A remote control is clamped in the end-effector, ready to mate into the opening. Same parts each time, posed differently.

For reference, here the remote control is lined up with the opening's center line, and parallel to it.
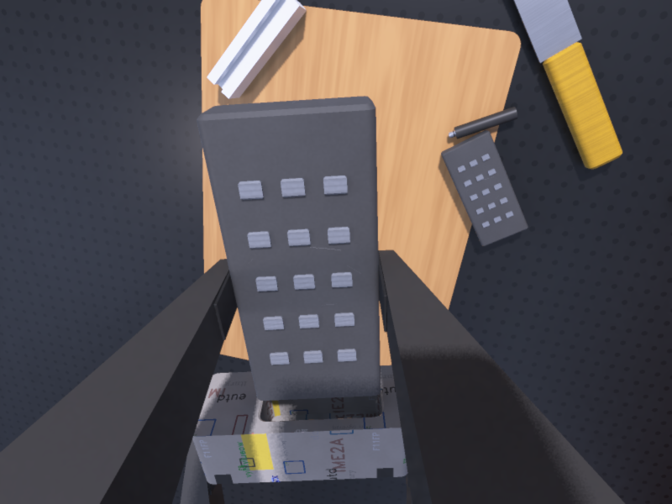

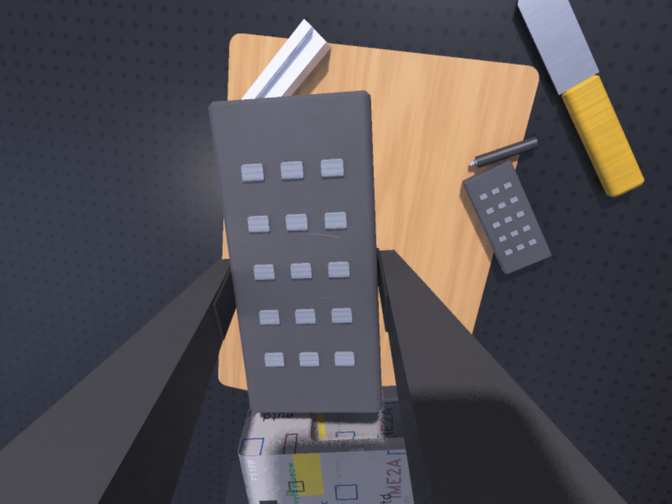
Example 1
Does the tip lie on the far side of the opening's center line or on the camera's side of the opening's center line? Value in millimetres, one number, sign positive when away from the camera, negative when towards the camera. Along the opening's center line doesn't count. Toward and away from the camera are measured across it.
-1.0
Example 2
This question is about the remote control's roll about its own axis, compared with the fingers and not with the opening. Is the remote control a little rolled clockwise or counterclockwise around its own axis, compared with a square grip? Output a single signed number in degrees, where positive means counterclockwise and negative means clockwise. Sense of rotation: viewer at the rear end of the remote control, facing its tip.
-4
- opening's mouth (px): (373, 417)

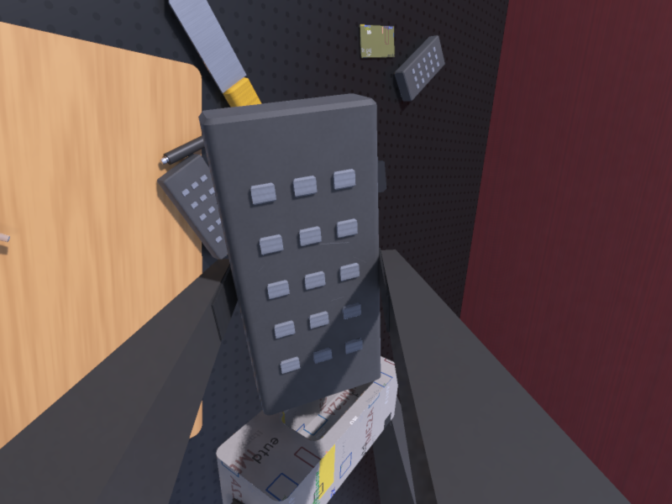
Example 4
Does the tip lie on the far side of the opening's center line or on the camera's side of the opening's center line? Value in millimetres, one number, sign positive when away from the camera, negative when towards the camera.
-6.2
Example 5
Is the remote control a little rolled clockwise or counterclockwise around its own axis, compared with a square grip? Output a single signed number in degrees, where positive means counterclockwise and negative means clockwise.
+21
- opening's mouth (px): (333, 393)

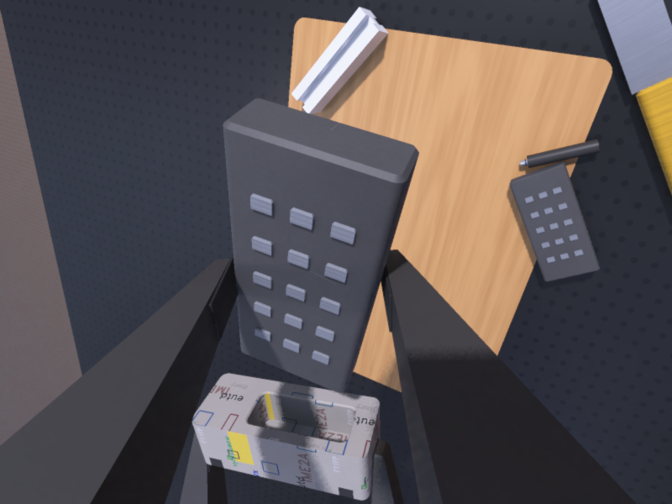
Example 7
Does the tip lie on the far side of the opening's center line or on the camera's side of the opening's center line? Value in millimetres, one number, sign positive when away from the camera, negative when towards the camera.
+0.6
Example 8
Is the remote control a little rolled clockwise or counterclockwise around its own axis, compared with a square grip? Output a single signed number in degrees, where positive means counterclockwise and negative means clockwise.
-22
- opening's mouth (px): (301, 415)

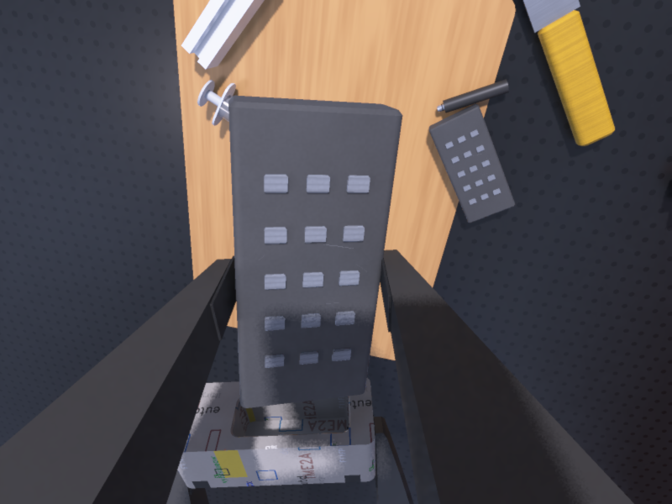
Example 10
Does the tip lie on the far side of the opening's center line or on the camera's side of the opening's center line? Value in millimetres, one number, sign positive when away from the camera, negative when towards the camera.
-2.8
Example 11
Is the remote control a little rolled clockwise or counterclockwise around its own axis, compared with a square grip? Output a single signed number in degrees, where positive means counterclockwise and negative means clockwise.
+13
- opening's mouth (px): (291, 412)

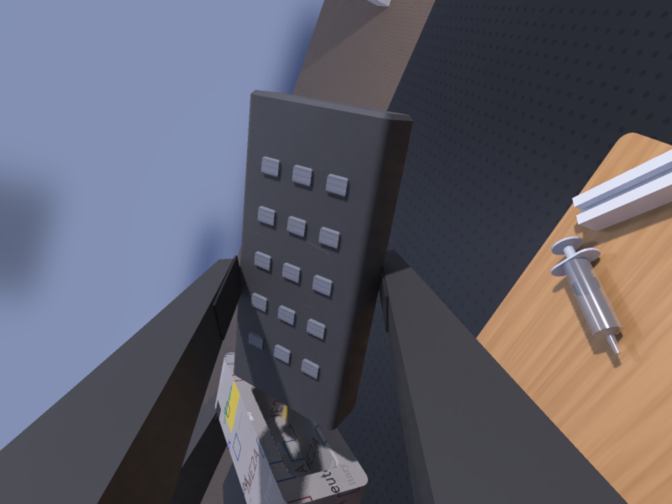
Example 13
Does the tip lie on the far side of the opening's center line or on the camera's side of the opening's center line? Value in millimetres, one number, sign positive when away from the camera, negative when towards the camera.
-1.6
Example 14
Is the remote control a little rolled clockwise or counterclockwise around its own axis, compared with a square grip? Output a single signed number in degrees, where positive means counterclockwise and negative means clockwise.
-31
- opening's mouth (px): (291, 422)
